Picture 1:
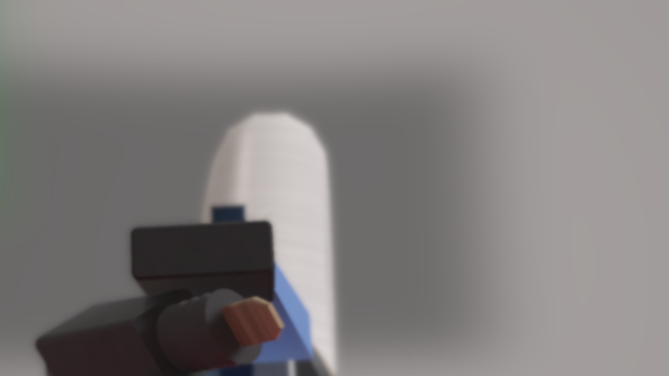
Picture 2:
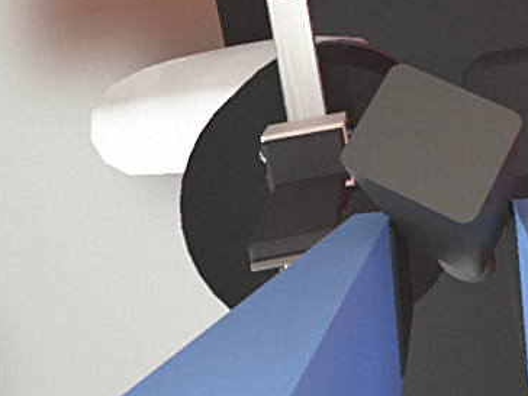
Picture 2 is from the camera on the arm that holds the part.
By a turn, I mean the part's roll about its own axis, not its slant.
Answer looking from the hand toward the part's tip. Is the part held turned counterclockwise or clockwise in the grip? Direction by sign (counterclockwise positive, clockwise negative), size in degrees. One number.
-31

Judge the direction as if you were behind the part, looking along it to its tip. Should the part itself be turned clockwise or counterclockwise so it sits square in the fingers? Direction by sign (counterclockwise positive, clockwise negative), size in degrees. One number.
31

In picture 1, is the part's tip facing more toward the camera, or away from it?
Toward
